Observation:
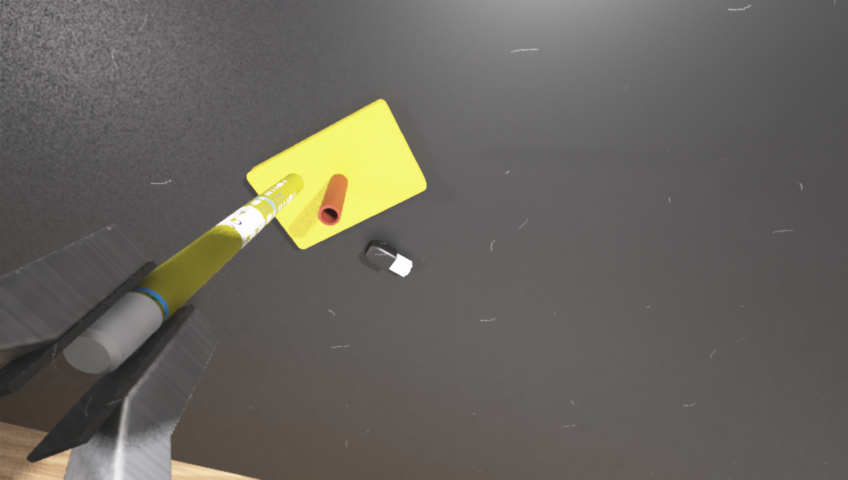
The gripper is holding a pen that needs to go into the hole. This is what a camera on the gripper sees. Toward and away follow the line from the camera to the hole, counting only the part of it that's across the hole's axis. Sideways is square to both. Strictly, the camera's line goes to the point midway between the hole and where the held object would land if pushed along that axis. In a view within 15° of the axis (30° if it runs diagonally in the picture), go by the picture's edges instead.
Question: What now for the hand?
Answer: Tilt the pen's back end 6 degrees to the right and 5 degrees away from the viewer, pivoting on its leading end. Shift the pen 19.8 mm to the right and 24.3 mm away from the viewer. Then push it straight in.
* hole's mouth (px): [329, 215]
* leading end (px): [302, 176]
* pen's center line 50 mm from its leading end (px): [266, 206]
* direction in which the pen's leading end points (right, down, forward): [-0.01, -0.38, 0.93]
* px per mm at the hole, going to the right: 1.8
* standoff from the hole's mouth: 20.4 mm
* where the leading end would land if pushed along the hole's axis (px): [309, 163]
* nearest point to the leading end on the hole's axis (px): [324, 232]
